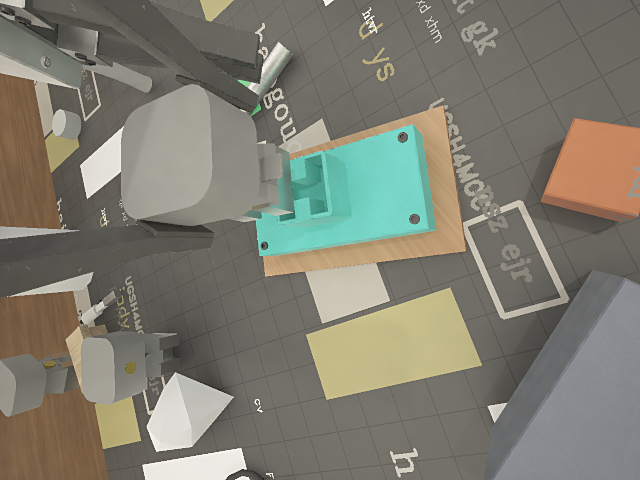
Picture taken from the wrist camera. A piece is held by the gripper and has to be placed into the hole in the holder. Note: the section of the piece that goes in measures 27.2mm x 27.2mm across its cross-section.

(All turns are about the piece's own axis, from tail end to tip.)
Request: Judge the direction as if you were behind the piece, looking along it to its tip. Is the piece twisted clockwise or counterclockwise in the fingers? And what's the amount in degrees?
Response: counterclockwise, 31.2°
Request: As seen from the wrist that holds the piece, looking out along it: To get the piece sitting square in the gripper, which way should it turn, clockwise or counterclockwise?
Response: clockwise
